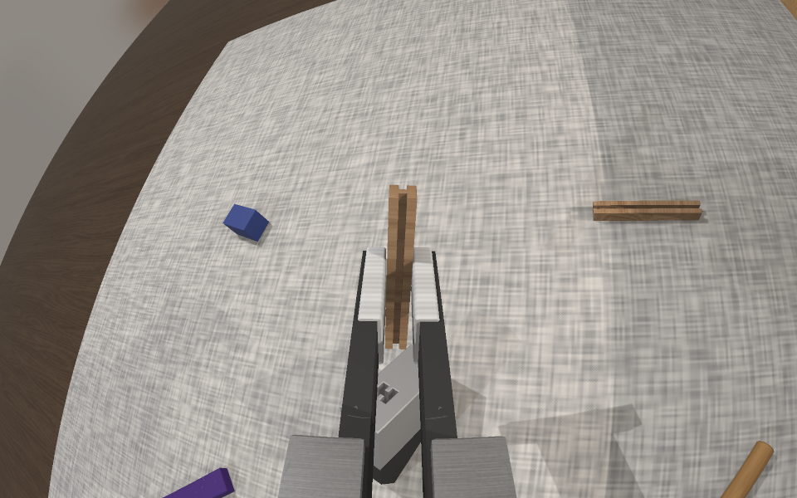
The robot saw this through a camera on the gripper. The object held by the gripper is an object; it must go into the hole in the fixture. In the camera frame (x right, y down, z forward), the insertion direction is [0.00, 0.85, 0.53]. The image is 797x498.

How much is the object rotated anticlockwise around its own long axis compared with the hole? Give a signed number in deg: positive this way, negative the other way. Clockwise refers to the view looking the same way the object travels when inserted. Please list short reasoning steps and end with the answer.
Across its tip, its midline runs from (385, 341) to (406, 342)
Matched to the hole, that would run from (387, 336) to (403, 346)
So it's rolled about 39° anticlockwise
So: +39
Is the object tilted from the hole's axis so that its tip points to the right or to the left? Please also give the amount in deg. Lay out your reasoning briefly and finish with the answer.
Tip at (395, 341)
50 mm back along its center line: (399, 258)
If it were straight, that would be at (395, 254)
The difference has a component of 3.9 px to the right
At about 2.45 px/mm, that's 3.9 / 2.45 = 1.6 mm
Its rear end leans asin(1.6 / 50) = 2° that way, so its tip points to the left
So: Left, 2°
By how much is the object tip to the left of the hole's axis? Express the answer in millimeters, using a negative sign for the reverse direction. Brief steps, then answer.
Tip at (395, 341), hole at (384, 392)
Gap along the axis ≈ 35.4 mm
Pushed straight in, it lands at (395, 387)
Its miss has a component of 11.4 px to the right
Scale that way ≈ 1.86 px/mm
Offset = 11.4 / 1.86 = 6.1 mm
So: -6.1
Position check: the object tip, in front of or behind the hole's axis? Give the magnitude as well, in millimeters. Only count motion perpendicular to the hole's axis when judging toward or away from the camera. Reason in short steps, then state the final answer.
Tip at (395, 341), hole at (384, 392)
Gap along the axis ≈ 35.4 mm
Pushed straight in, it lands at (395, 387)
Its miss has a component of 4.7 px away from the viewer
Scale that way ≈ 1.43 px/mm
Offset = 4.7 / 1.43 = 3.3 mm
So: Behind, 3.3 mm
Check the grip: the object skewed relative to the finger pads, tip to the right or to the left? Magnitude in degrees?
Left, 2°
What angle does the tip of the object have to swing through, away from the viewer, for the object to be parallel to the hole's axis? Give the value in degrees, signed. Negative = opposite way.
-3
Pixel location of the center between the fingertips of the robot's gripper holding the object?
(399, 269)
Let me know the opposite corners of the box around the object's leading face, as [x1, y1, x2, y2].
[385, 333, 406, 349]
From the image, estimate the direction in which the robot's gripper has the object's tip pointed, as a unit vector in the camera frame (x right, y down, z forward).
[-0.04, 0.82, 0.57]
